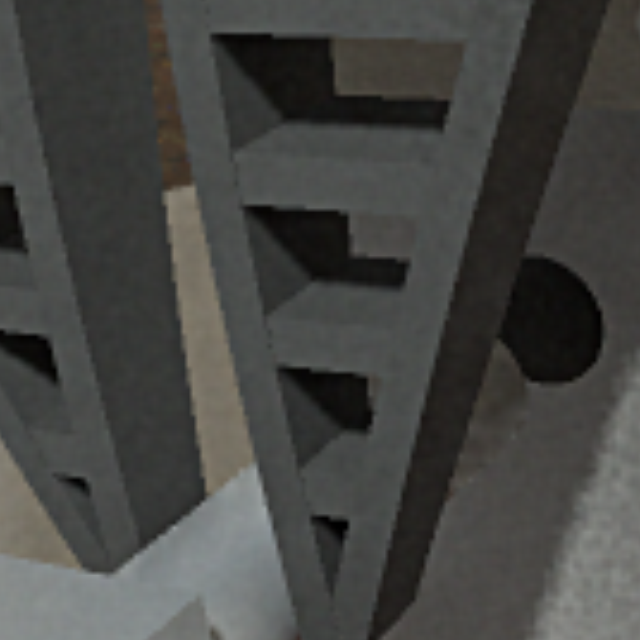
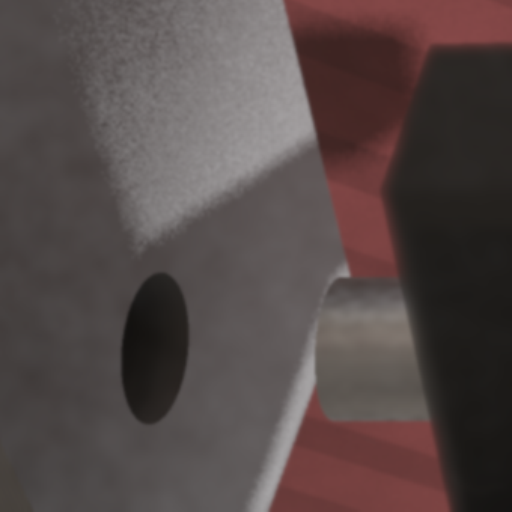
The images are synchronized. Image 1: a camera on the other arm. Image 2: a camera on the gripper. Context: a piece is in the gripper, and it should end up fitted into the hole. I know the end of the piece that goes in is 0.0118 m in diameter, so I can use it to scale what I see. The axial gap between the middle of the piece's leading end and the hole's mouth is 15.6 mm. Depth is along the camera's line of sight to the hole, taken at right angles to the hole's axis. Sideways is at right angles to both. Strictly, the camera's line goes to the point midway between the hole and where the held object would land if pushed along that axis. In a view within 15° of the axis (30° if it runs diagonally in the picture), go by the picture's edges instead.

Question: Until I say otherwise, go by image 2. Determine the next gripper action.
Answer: It's lined up and straight, so guide it straight in.
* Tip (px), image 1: x=464, y=386
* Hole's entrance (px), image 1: x=539, y=320
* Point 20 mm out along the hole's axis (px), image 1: x=441, y=407
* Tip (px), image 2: x=338, y=347
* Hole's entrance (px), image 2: x=156, y=347
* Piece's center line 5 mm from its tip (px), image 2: x=397, y=348
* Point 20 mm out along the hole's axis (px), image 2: x=390, y=348
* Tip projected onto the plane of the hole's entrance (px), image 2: x=156, y=347
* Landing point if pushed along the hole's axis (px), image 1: x=539, y=320
